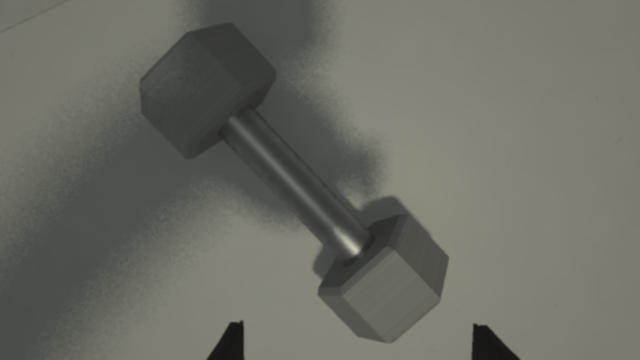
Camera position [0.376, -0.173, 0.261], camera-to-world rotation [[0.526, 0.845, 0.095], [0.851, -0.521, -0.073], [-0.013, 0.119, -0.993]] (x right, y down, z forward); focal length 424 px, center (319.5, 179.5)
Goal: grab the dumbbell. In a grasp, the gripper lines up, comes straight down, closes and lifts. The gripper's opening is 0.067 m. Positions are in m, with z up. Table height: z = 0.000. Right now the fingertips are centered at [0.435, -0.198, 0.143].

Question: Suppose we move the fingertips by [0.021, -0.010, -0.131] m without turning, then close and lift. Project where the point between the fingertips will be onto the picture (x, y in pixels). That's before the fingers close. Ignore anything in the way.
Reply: [344, 273]

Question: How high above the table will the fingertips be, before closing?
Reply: 0.012 m

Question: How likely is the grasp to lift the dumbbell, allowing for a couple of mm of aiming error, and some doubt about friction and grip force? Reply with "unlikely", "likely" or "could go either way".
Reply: unlikely

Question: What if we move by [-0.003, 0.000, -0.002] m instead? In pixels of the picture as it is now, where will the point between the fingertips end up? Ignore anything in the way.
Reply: [352, 337]

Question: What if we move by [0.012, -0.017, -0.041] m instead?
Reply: [327, 340]
